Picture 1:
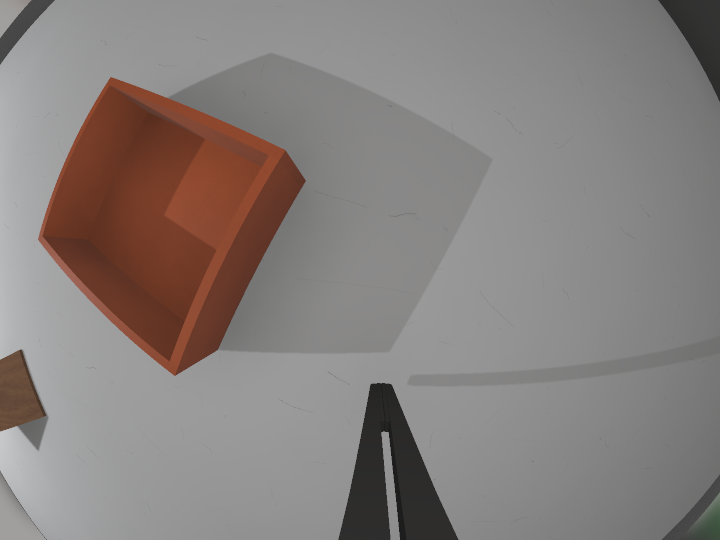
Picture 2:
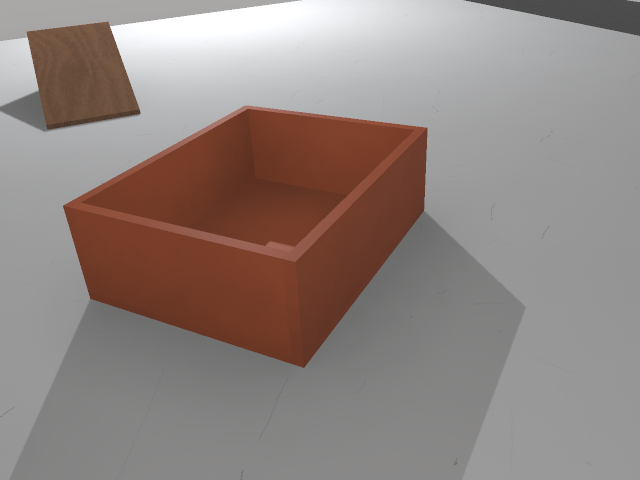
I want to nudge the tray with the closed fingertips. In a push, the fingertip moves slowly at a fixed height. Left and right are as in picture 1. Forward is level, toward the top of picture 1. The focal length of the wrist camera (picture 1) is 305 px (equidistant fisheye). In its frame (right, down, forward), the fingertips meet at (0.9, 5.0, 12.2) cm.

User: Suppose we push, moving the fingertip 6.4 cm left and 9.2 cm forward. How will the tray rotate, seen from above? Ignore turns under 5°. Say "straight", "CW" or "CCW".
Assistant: CCW
